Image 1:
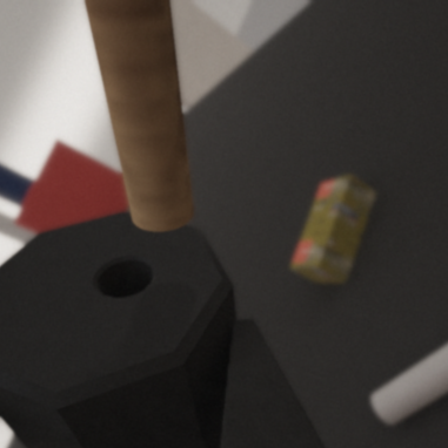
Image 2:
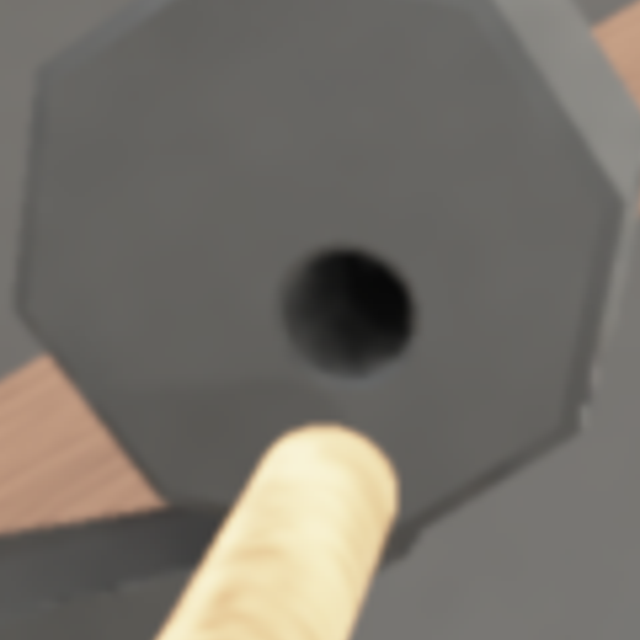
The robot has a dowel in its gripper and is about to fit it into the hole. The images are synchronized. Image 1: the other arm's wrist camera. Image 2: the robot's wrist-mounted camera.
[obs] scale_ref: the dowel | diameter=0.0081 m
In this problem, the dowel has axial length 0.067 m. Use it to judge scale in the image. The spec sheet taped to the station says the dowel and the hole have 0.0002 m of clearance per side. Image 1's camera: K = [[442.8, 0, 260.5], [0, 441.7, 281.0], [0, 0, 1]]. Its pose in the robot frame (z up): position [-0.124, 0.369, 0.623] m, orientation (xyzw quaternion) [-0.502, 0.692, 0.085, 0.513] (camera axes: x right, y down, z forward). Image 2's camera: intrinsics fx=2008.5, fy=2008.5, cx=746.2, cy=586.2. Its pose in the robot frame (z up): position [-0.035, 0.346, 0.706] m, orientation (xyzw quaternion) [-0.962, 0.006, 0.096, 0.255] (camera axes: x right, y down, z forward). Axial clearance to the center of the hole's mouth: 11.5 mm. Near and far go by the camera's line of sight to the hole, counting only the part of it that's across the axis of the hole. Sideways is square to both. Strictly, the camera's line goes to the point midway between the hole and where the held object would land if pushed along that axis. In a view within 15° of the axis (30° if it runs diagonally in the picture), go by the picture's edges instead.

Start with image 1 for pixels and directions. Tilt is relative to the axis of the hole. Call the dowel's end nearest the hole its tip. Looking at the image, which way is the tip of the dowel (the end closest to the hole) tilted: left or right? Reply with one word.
left
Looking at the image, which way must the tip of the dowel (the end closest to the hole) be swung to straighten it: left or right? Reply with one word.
right
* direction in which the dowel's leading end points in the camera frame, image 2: [-0.03, -0.37, 0.93]
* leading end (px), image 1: (163, 214)
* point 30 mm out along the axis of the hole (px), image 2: (228, 449)
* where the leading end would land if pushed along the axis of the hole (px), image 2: (364, 439)
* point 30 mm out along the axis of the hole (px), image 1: (55, 67)
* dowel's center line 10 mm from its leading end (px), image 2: (299, 552)
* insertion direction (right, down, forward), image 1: [0.03, 0.73, 0.69]
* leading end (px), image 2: (327, 492)
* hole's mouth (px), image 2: (347, 317)
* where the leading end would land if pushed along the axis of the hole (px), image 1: (177, 277)
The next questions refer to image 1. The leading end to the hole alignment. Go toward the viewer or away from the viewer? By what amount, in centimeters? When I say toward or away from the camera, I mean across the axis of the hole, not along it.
away, 0.3 cm
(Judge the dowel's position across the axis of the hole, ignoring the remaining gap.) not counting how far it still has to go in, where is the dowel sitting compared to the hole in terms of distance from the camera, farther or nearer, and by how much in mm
nearer, 3 mm
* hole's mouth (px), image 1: (124, 275)
